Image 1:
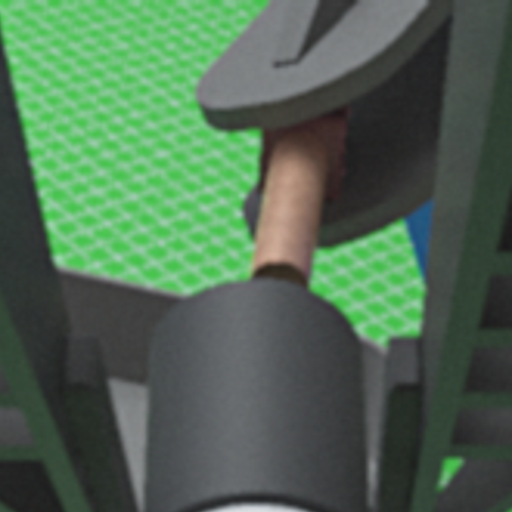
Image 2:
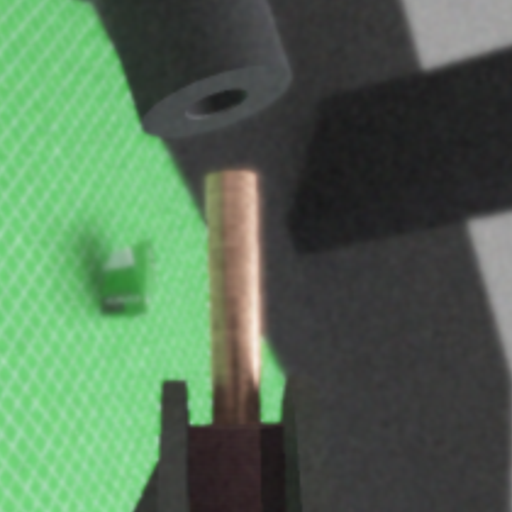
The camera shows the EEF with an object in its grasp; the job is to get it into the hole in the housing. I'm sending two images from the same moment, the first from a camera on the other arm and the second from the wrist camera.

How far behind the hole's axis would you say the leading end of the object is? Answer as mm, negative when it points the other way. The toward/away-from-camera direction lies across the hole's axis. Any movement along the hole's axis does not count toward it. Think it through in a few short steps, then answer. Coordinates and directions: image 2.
Image 2: tip at [230, 176], hole at [216, 104]
Image 1: tip at [278, 289], hole at [256, 359]
Let g be the gap along the axis, d the offset away from image 2's camera, and s the offset to the right in image 2
s ≈ -1.0 mm
In image 2 it looks 7.9 mm out along the axis: 0.95 g + 0.31 d = 7.9
In image 1 it looks 2.0 mm across the axis (right is positive): -0.97 d - 0.26 s = 2.0
Solving: g = 8.9 mm, d = -1.8 mm
Answer: -1.8
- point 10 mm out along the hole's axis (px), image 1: [256, 277]
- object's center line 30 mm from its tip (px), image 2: [236, 442]
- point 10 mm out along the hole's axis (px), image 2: [243, 186]
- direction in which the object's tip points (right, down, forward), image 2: [-0.02, -1.00, 0.03]
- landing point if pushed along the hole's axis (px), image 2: [206, 102]
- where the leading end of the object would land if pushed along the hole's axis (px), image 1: [279, 363]
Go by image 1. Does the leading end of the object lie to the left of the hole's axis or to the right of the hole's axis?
right
